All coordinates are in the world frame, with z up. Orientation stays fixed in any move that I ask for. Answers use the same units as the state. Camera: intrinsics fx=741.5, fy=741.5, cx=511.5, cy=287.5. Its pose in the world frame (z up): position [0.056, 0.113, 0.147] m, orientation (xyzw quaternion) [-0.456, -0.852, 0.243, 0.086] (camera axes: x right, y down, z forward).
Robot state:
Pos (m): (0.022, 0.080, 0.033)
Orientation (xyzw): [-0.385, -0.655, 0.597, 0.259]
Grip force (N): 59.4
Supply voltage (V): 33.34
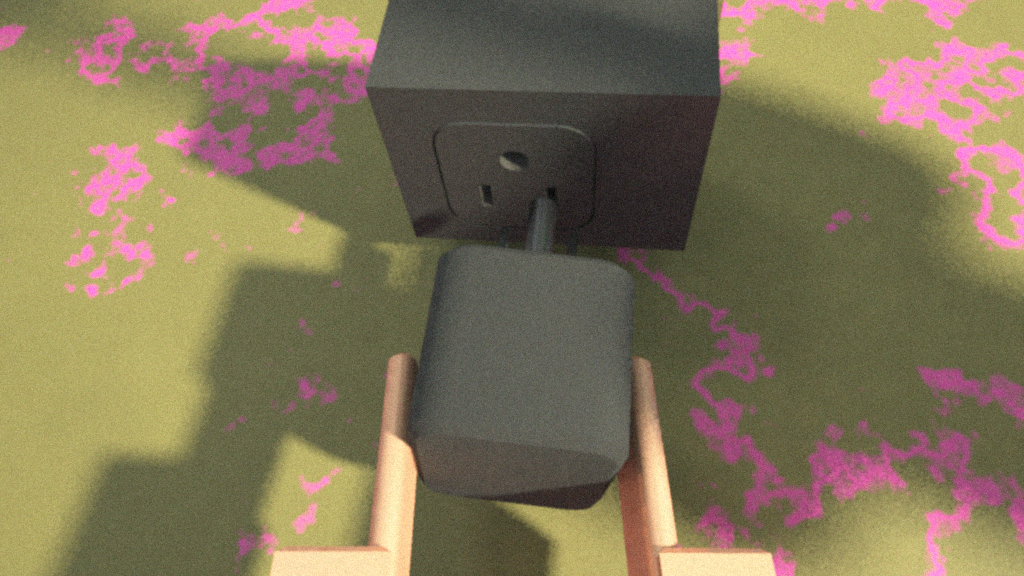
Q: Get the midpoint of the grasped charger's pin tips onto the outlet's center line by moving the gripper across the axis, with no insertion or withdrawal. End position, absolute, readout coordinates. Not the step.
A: (0.025, 0.075, 0.033)
